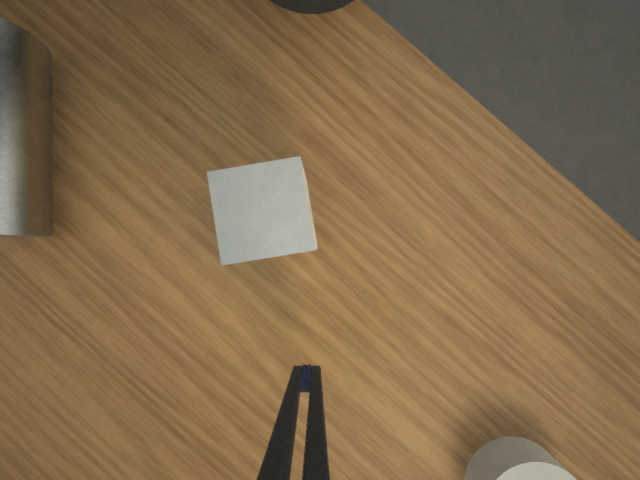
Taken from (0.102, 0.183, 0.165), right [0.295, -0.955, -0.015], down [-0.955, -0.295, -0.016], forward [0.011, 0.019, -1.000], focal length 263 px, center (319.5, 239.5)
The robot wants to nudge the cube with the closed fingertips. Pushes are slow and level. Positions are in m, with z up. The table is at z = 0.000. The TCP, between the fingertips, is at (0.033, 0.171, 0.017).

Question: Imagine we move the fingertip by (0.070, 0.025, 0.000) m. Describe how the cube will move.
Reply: It slides, and turns counterclockwise by about 10° (seen from above).
